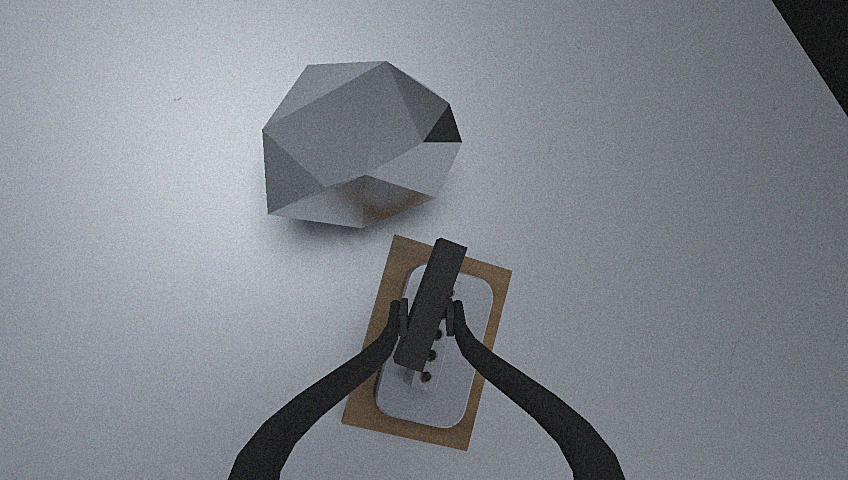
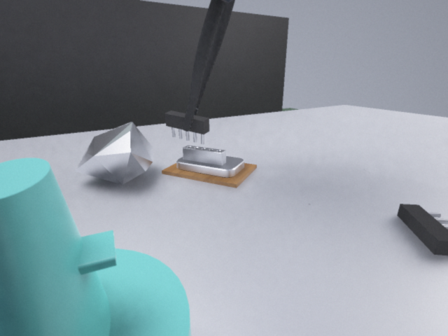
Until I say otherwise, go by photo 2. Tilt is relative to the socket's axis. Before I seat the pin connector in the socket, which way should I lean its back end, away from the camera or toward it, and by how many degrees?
Away from the camera, by 9 degrees.
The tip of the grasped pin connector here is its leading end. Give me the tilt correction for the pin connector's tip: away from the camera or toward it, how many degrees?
Toward the camera, 9°
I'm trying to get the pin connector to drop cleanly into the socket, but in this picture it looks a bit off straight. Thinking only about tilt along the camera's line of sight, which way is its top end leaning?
Toward the camera
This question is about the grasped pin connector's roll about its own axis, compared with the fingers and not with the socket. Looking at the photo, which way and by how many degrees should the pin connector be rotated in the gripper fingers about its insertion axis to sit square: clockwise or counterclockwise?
counterclockwise, 20°
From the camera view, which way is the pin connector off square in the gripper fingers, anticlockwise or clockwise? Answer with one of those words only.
clockwise
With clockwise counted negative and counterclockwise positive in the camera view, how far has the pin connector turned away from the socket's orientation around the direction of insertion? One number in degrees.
-4°
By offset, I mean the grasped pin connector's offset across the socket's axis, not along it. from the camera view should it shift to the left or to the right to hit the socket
to the right
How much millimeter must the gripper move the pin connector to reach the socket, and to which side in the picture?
14.3 mm to the right
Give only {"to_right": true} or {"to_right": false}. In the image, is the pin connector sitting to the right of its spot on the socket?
{"to_right": false}
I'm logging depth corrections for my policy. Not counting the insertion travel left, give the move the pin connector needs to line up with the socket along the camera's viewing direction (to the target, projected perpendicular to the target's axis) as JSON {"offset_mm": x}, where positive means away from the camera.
{"offset_mm": 4.1}
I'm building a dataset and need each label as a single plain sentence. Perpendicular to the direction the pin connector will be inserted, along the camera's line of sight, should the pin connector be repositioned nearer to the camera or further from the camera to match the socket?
It should be repositioned further from the camera.
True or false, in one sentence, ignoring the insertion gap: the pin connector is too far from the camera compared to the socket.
False, it is not too far from the camera.
